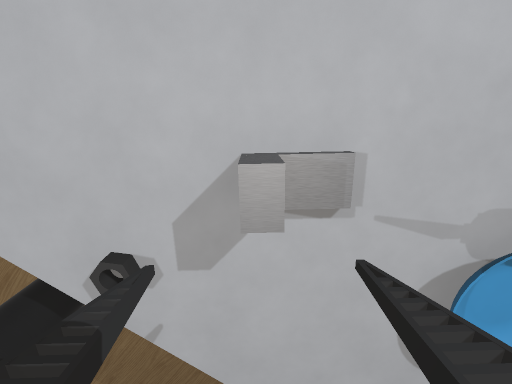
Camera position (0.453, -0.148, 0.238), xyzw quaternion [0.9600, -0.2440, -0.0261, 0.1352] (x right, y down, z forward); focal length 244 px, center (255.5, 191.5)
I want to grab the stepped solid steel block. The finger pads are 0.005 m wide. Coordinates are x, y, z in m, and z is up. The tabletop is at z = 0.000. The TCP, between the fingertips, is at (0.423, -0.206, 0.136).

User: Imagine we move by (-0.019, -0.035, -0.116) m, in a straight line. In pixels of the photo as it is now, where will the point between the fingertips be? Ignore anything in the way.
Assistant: (253, 234)

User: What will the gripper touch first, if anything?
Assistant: Nothing

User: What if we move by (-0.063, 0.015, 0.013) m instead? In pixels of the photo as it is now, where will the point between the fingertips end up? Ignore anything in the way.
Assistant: (112, 319)

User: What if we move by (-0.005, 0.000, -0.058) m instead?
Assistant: (248, 223)
